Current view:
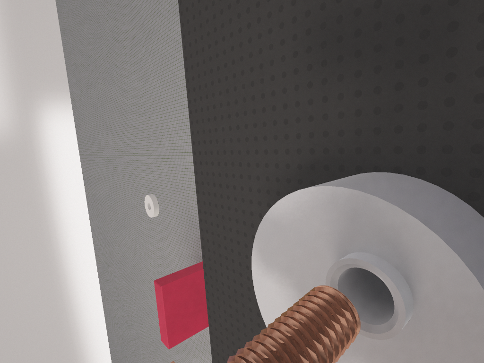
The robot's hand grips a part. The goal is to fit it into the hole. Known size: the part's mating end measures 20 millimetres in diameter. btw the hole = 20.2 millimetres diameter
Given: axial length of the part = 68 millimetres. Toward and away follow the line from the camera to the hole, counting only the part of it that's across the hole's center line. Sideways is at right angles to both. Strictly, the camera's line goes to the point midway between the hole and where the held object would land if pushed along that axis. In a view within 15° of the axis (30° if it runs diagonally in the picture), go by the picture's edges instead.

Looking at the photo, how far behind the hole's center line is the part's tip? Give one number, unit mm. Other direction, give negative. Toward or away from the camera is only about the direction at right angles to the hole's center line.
6.4
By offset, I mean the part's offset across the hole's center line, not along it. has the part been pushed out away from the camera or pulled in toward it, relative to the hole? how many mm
pushed out away from the camera, 6.4 mm
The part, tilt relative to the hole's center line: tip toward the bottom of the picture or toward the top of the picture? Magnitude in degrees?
4 degrees up
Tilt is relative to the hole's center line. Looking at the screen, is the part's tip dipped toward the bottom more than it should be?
No
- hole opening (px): (361, 298)
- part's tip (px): (334, 310)
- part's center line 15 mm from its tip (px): (309, 336)
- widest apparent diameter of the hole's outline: 68 px
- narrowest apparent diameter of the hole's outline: 45 px
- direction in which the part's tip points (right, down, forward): [0.74, -0.24, 0.63]
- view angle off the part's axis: 48 degrees
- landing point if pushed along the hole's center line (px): (345, 301)
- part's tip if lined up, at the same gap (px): (349, 307)
